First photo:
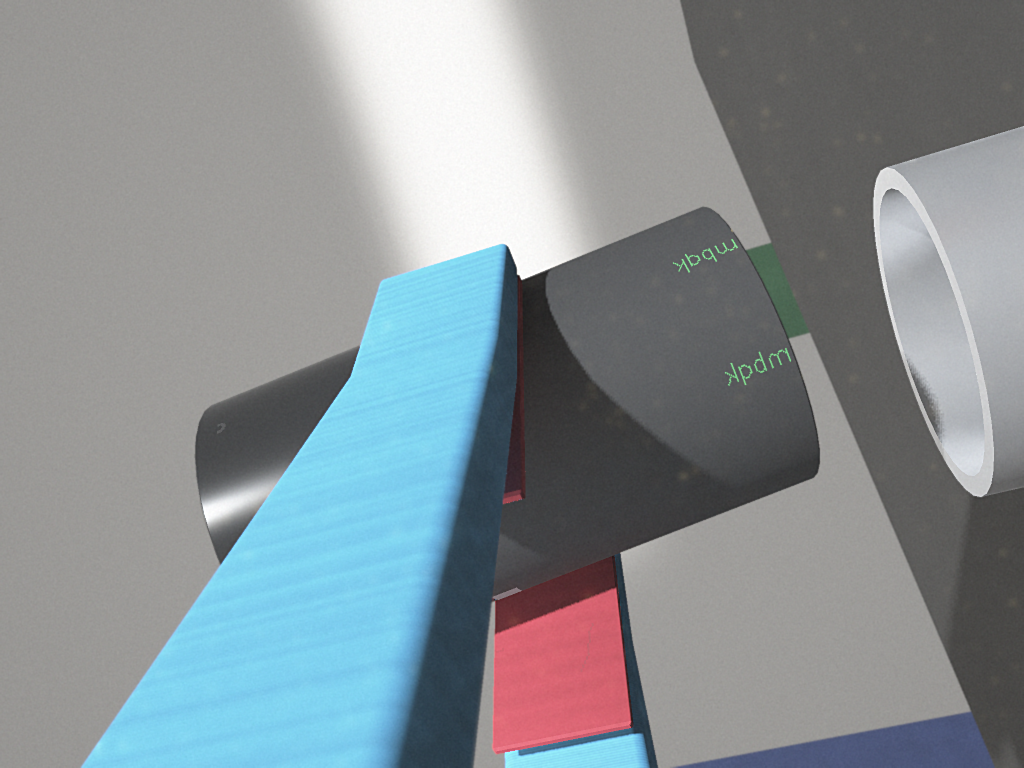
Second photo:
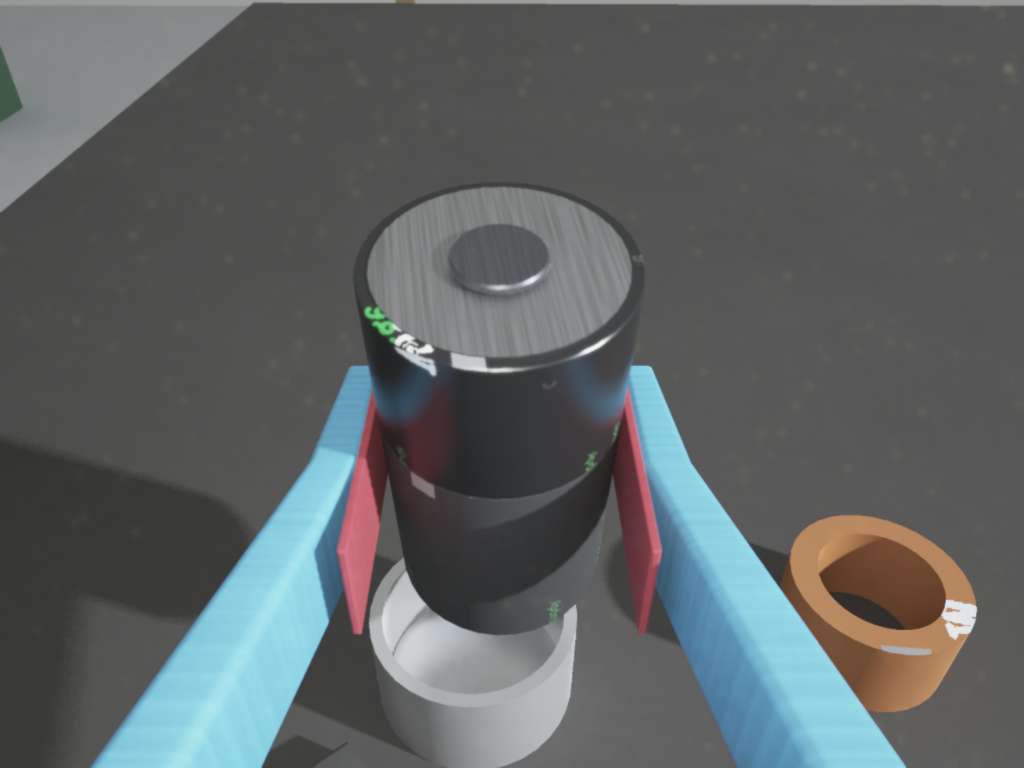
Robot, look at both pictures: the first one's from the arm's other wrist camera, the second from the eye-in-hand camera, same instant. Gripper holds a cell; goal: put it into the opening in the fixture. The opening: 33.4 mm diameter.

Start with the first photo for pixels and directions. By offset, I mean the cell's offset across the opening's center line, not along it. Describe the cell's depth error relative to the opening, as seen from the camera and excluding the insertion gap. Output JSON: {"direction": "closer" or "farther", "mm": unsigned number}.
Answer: {"direction": "closer", "mm": 3.1}
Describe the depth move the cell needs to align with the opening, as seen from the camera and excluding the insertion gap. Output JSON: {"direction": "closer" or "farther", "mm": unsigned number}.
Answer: {"direction": "farther", "mm": 3.1}
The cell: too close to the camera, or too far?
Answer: Too close
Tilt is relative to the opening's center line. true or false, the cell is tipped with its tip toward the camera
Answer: false
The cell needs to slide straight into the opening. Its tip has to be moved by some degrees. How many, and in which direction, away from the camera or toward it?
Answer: 8 degrees, toward the camera.
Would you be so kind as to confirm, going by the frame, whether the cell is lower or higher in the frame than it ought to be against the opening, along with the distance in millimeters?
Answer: Higher, 4.0 mm
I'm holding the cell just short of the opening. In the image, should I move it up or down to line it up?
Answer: down
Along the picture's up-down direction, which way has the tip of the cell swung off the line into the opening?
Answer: Upward
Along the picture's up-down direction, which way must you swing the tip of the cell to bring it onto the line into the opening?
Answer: Downward
